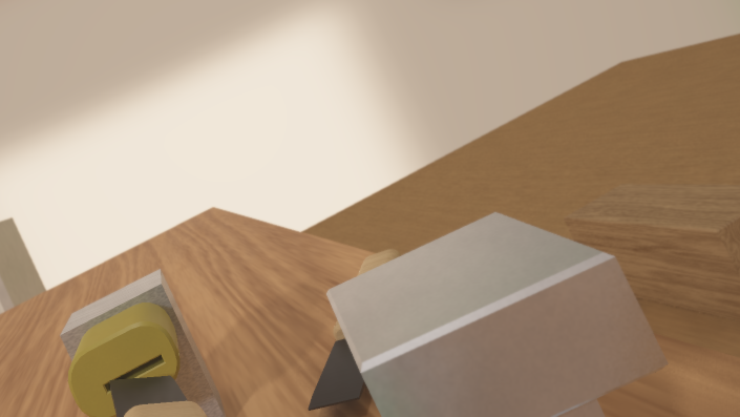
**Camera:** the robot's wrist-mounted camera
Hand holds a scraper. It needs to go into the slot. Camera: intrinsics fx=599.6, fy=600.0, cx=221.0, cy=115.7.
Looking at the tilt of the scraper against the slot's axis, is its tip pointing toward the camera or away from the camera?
away
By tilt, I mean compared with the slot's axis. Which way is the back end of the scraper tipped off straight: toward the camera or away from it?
The back end is tipped toward the camera.
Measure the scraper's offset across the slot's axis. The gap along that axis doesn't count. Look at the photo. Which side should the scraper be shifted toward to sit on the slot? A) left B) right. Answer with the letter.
A
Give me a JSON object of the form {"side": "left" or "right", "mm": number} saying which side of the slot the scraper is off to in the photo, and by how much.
{"side": "right", "mm": 2.2}
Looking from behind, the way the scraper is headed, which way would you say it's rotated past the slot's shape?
Clockwise.
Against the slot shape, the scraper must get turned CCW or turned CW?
CCW
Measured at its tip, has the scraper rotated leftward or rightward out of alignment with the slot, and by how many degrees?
Leftward, 7°
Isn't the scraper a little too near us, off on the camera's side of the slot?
Yes
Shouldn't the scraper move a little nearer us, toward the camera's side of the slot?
No
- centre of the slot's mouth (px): (134, 373)
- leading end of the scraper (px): (140, 378)
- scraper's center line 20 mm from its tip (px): (147, 396)
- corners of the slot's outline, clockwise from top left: (104, 385), (161, 355), (164, 362), (107, 392)
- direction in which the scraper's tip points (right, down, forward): [-0.24, 0.15, 0.96]
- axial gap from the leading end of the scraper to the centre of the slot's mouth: 1.49 cm
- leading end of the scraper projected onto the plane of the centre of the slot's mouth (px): (141, 364)
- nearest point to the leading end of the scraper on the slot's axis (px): (133, 388)
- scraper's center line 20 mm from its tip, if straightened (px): (139, 401)
